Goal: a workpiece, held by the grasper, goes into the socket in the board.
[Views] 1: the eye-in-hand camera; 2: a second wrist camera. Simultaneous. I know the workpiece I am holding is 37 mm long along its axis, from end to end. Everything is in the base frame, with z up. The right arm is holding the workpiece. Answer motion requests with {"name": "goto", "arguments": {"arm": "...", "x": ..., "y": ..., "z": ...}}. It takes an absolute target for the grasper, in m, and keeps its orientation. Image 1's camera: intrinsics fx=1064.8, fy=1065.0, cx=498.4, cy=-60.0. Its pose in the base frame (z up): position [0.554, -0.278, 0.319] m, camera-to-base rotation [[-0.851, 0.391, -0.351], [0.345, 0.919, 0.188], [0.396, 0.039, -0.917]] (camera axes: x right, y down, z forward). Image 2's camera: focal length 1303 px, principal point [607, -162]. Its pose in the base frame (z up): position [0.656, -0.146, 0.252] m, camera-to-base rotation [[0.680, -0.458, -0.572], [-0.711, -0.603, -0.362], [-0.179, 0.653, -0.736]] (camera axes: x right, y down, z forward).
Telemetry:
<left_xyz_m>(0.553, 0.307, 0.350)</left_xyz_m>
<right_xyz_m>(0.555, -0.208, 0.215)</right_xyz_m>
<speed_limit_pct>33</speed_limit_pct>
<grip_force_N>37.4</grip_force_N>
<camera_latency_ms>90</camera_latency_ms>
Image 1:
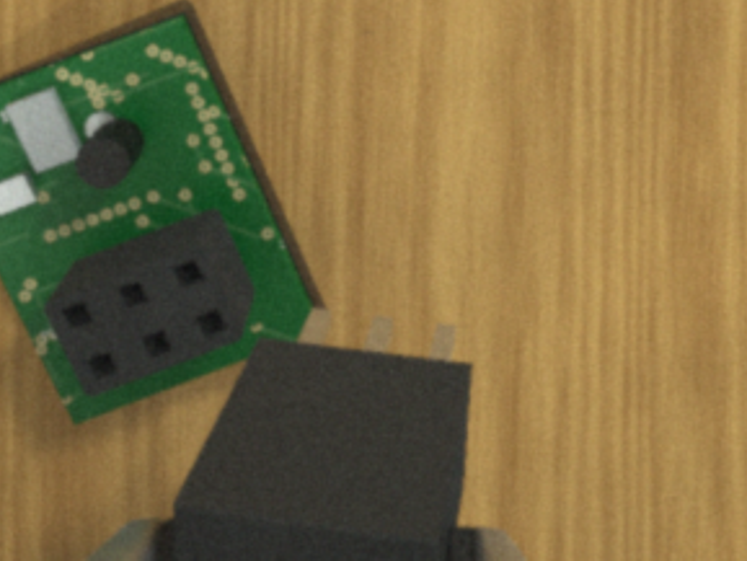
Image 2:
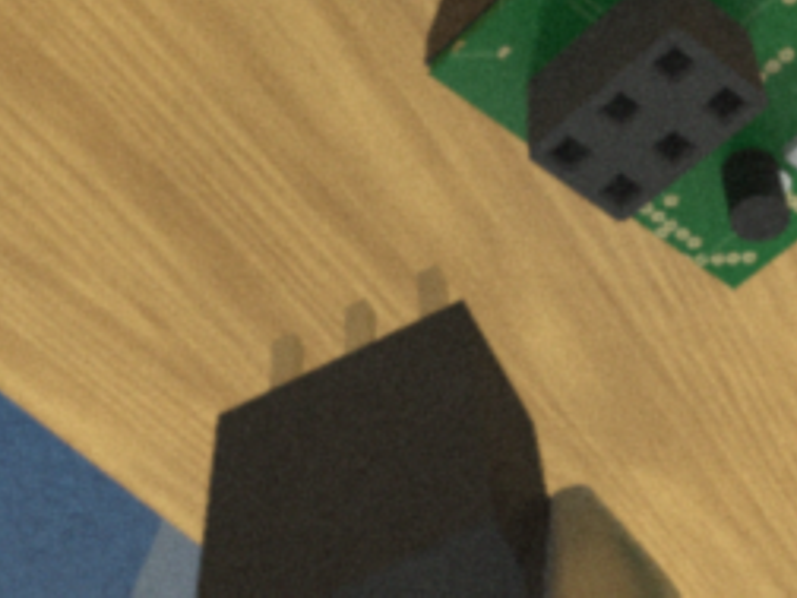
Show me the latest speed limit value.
33%

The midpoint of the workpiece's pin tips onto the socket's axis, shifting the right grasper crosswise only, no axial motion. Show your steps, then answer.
Now at (0.555, -0.208, 0.215)
Move by (0.029, -0.010, -0.011)
x: 0.555 + 0.029 = 0.584
y: -0.208 - 0.010 = -0.218
z: 0.215 - 0.011 = 0.204
Answer: {"name": "goto", "arguments": {"arm": "right", "x": 0.584, "y": -0.218, "z": 0.204}}

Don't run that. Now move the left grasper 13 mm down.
{"name": "goto", "arguments": {"arm": "left", "x": 0.553, "y": 0.307, "z": 0.337}}
